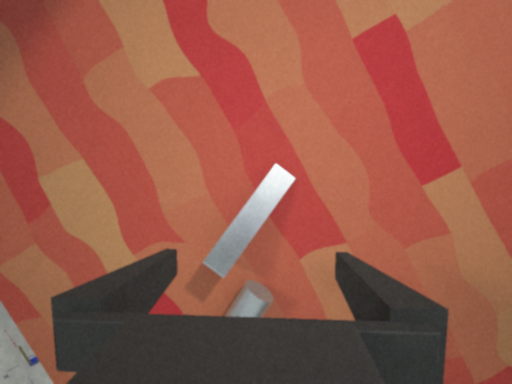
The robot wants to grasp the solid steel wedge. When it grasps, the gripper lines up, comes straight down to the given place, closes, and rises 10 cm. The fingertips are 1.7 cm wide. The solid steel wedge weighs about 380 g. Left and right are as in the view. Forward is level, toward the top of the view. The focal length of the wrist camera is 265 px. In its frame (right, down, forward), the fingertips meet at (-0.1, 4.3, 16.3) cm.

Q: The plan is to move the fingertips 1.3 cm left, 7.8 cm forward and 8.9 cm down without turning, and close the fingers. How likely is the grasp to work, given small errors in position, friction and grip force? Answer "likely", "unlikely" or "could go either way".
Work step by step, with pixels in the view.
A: Open fingertips: (194, 145) and (300, 144)
Their height above the table: 1.0 cm
Way in: clear.
Between the pads: nothing. They close 2.6 cm to the side of it.
Answer: unlikely
